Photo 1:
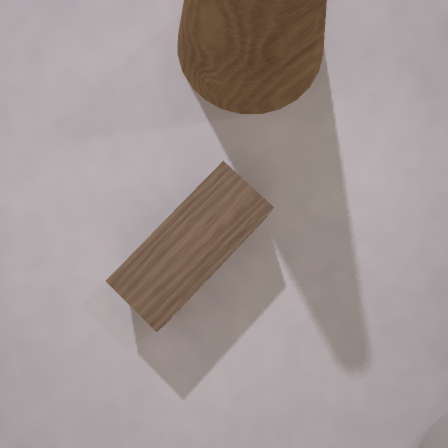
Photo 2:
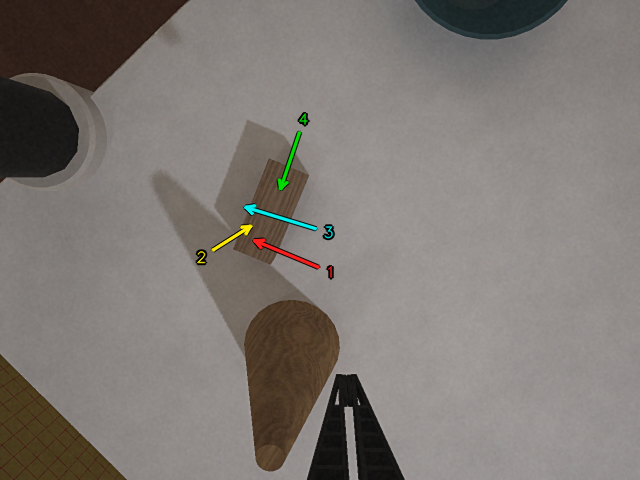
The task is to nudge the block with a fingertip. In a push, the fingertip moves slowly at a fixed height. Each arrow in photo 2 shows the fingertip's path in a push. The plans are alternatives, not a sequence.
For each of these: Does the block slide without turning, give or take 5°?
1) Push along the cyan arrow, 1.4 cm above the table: No.
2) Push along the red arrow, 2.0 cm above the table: No.
